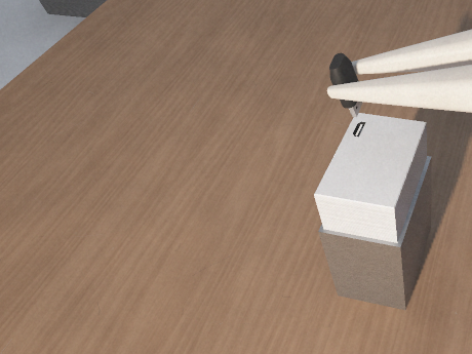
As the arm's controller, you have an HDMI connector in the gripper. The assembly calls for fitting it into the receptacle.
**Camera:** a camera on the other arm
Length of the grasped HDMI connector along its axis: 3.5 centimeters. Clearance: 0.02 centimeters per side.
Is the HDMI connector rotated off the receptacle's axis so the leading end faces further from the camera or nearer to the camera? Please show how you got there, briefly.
Leading end at (357, 109)
30 mm back along its center line: (340, 68)
If it were straight, that would be at (350, 64)
The difference has a component of 1.5 px nearer to the camera
At about 1.03 px/mm, that's 1.5 / 1.03 = 1.5 mm
Its top leans asin(1.5 / 30) = 3° that way, so its leading end points further from the camera
Answer: further
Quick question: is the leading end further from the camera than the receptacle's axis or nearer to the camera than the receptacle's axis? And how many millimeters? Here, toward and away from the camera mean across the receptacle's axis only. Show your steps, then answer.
Leading end at (357, 109), receptacle at (358, 128)
Gap along the axis ≈ 15.6 mm
Pushed straight in, it lands at (360, 129)
Its miss has a component of 0.7 px nearer to the camera
Scale that way ≈ 1.02 px/mm
Offset = 0.7 / 1.02 = 0.7 mm
Answer: nearer, 0.7 mm
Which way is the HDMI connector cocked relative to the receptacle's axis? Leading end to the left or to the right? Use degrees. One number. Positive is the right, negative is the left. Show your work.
Leading end at (357, 109)
30 mm back along its center line: (340, 68)
If it were straight, that would be at (350, 64)
The difference has a component of 10.9 px to the left
At about 1.8 px/mm, that's 10.9 / 1.8 = 6.1 mm
Its top leans asin(6.1 / 30) = 12° that way, so its leading end points to the right
Answer: 12
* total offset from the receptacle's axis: 1.0 mm
